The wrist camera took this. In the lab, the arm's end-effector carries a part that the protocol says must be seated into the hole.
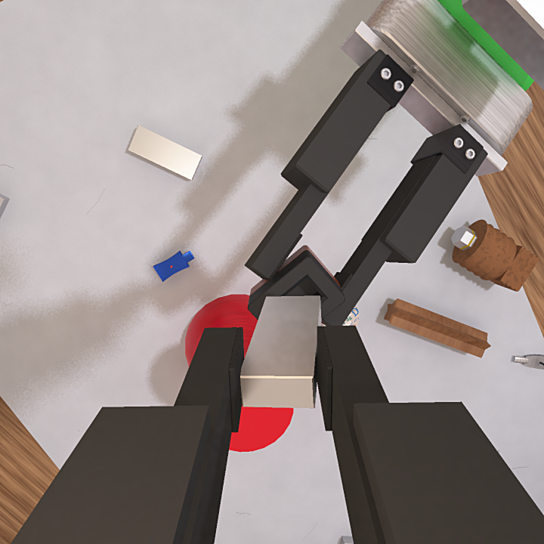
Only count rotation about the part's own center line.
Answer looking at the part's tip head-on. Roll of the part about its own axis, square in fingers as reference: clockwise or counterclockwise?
Clockwise
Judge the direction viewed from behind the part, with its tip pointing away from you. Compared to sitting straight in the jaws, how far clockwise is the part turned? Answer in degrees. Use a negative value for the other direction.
-3
